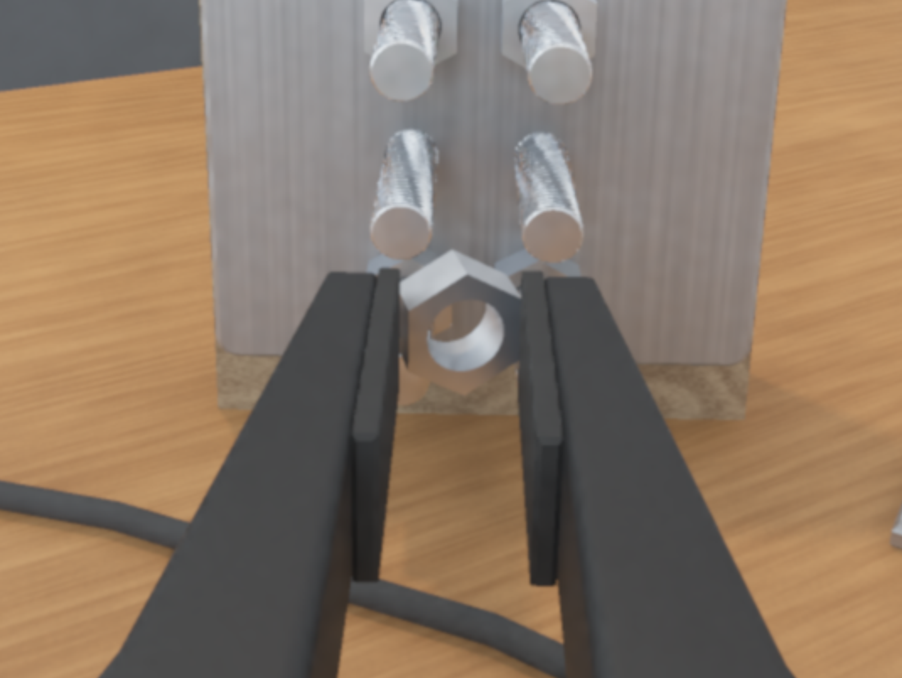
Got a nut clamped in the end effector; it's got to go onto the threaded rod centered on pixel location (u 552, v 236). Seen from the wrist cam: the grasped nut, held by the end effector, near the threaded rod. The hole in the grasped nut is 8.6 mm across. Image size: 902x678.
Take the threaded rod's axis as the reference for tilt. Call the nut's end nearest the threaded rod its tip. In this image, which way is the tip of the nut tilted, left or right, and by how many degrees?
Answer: Left, 15 degrees

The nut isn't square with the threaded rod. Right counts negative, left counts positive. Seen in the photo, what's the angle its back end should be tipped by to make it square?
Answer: 15°

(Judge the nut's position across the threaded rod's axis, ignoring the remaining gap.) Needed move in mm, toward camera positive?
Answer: 1.3 mm

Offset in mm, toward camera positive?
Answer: -1.3 mm

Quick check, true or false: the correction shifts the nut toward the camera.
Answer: True

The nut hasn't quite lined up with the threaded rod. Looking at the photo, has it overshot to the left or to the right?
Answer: It has overshot to the left.
